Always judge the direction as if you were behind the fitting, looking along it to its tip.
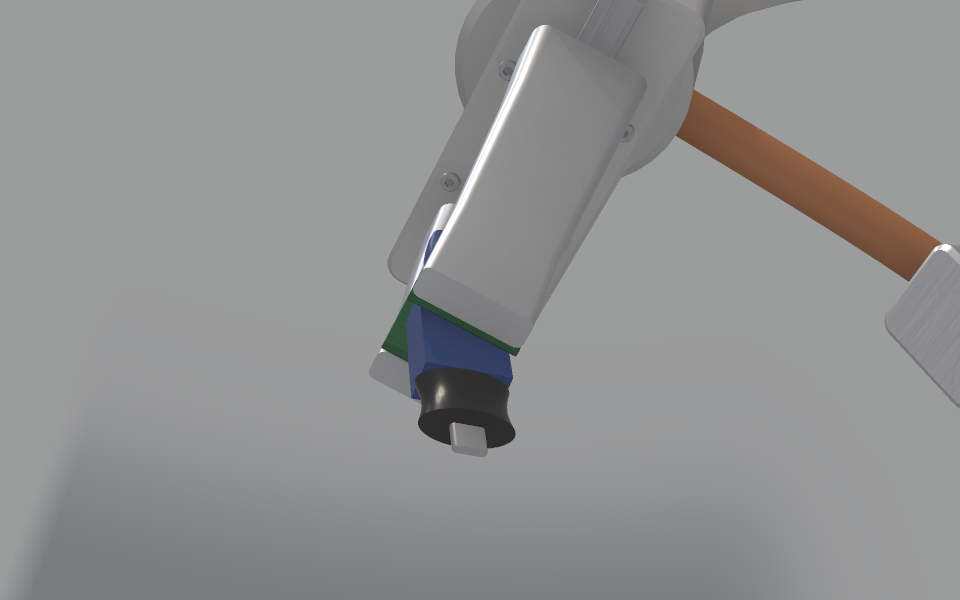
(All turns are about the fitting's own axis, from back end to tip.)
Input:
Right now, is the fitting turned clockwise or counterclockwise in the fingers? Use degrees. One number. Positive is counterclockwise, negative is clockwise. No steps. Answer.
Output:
-7
